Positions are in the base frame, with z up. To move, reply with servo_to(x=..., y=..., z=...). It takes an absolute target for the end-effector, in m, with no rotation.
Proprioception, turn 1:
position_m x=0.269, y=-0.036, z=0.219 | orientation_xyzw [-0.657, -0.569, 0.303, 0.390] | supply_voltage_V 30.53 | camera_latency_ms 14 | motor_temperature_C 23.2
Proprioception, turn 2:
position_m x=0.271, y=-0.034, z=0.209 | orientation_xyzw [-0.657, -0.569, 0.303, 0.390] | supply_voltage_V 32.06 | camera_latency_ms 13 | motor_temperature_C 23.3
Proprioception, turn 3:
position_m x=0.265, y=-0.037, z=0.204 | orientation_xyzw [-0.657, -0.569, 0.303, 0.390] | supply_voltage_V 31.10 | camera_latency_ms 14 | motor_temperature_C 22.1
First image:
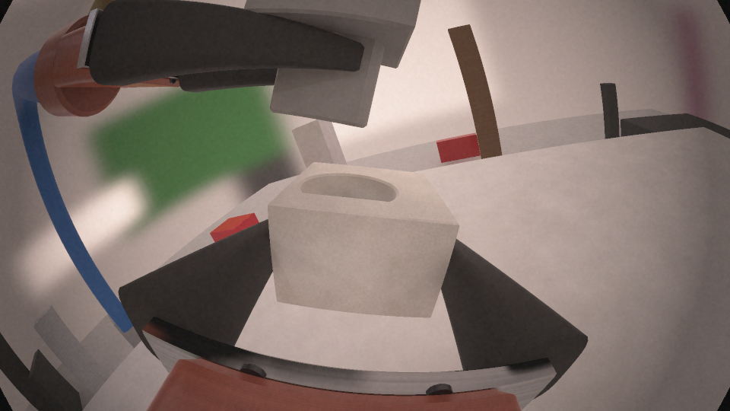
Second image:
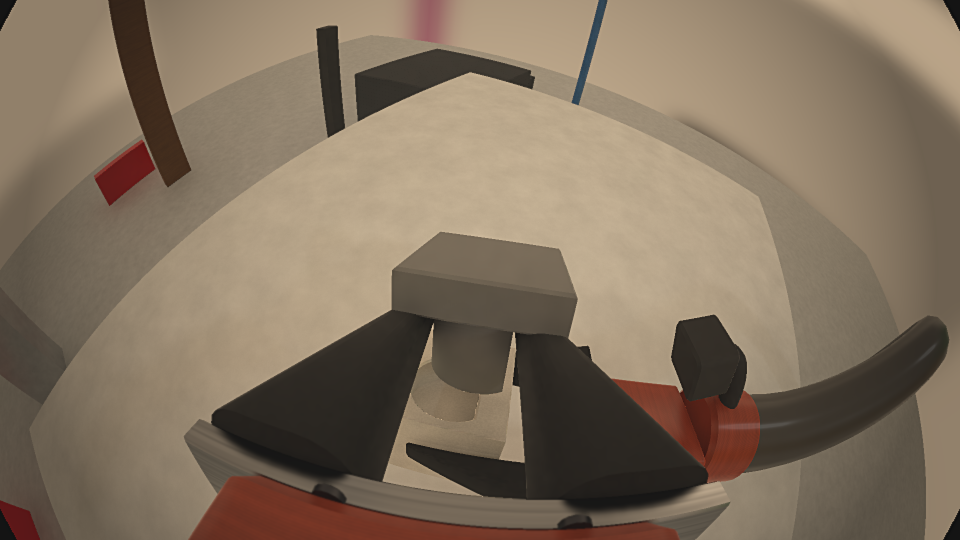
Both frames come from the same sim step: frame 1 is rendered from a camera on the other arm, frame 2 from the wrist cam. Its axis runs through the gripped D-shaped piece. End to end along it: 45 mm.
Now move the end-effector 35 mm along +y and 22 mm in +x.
servo_to(x=0.287, y=-0.002, z=0.204)
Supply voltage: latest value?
31.10 V
